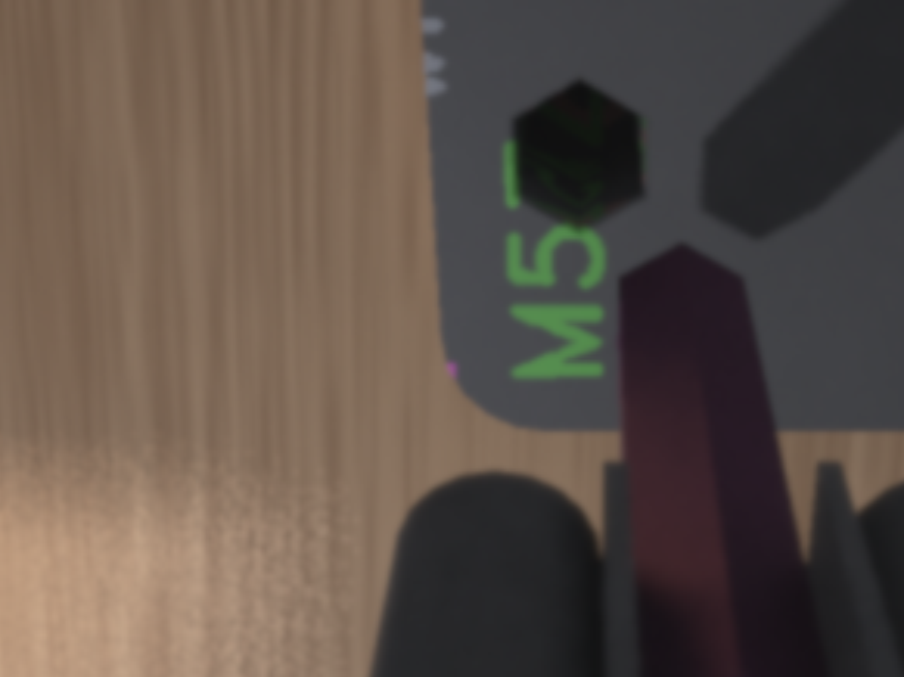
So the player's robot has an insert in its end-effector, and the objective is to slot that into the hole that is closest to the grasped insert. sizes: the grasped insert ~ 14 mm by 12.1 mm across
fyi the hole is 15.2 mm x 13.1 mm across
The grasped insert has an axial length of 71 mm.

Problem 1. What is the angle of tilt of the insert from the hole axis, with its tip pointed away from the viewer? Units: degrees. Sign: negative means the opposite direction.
0

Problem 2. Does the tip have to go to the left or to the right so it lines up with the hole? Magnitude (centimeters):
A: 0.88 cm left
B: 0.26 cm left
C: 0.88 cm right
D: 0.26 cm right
A

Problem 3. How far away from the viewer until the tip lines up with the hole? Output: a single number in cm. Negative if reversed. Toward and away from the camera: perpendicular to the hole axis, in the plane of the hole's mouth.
-1.14

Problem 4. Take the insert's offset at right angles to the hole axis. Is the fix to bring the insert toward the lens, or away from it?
Toward the lens, 11.4 mm.

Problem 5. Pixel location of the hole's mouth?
(580, 157)

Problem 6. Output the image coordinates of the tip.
(679, 311)

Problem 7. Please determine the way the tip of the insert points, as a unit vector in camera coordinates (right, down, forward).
[0.01, -0.57, 0.82]

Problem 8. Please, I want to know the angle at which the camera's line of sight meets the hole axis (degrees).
17

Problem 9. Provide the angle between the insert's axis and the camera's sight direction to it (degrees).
22

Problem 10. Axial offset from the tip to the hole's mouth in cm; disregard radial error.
1.43 cm

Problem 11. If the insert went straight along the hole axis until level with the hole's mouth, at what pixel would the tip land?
(672, 258)

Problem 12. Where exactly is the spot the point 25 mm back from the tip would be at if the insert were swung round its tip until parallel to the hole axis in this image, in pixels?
(694, 426)

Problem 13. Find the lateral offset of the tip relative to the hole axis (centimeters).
1.44
